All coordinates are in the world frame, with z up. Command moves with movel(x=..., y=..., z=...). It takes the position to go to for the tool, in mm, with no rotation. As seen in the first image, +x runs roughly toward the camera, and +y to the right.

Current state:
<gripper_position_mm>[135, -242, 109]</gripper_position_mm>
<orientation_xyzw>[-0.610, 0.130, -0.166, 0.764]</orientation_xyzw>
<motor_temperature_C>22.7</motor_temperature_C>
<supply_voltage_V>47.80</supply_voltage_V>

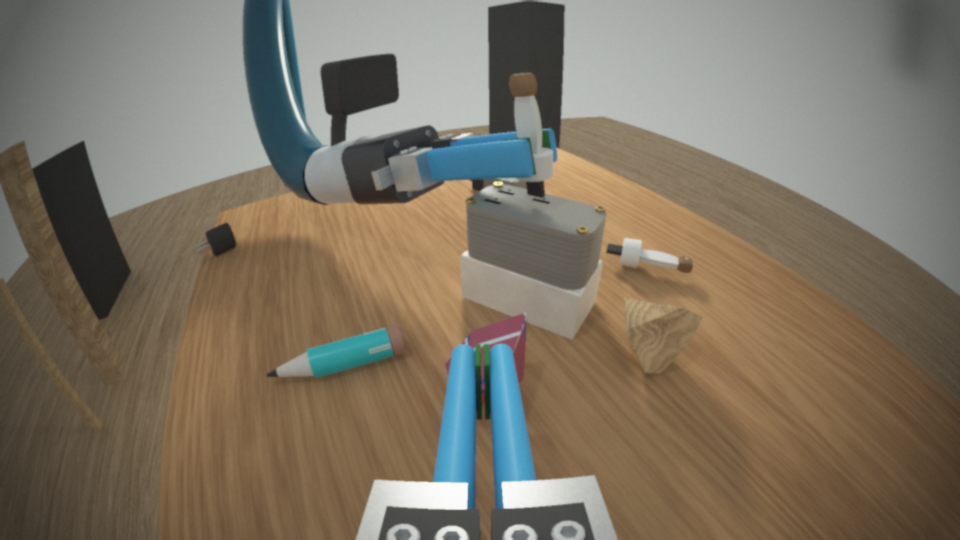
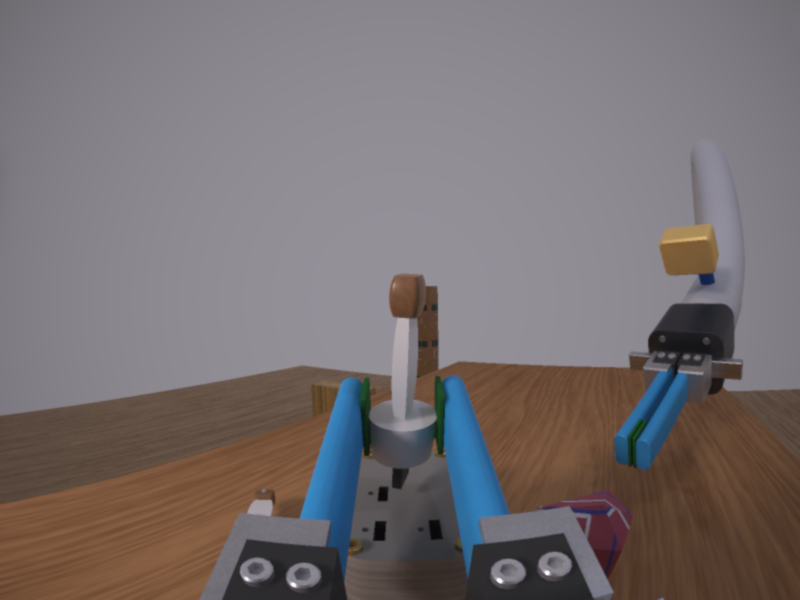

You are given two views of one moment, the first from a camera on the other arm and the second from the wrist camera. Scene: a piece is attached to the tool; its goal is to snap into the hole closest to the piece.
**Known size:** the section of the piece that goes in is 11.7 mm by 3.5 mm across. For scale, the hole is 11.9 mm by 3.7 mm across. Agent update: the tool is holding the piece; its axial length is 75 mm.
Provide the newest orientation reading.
[-0.610, 0.130, -0.166, 0.764]
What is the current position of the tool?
[135, -242, 109]
